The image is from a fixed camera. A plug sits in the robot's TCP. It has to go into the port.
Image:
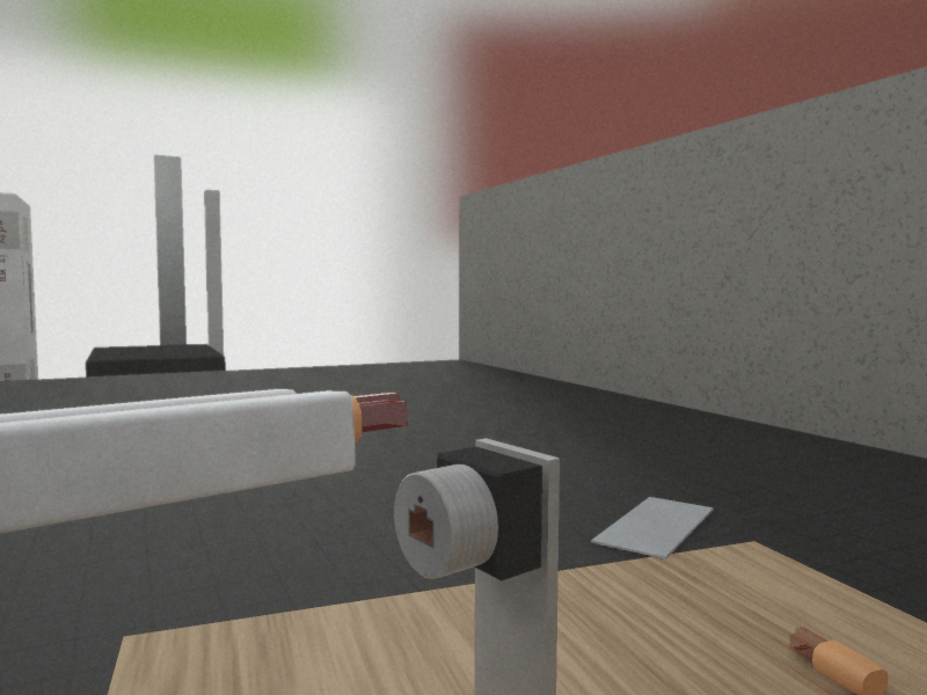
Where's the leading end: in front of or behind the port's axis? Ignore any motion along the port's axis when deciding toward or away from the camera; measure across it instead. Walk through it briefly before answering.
Leading end at (396, 412), port at (420, 528)
Gap along the axis ≈ 9.3 mm
Pushed straight in, it lands at (424, 409)
Its miss has a component of 23.7 px toward the viewer
Scale that way ≈ 1.91 px/mm
Offset = 23.7 / 1.91 = 12.4 mm
Answer: in front
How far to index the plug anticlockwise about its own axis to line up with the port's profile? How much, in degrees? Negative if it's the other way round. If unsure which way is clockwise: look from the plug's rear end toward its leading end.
-6
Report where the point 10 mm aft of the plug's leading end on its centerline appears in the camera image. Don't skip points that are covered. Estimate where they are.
(364, 416)
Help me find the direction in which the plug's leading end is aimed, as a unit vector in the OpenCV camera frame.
[0.79, -0.05, 0.62]
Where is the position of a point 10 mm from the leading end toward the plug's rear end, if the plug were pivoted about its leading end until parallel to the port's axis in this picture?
(364, 416)
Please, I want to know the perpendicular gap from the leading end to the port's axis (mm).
35.3
